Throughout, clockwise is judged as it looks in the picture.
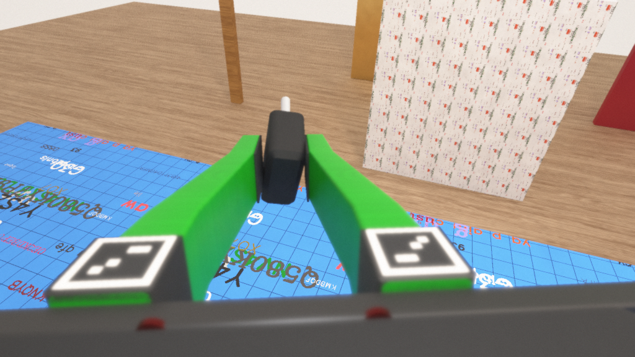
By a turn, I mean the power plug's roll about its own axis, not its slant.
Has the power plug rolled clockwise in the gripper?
Yes
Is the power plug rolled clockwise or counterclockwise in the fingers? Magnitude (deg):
10 degrees clockwise
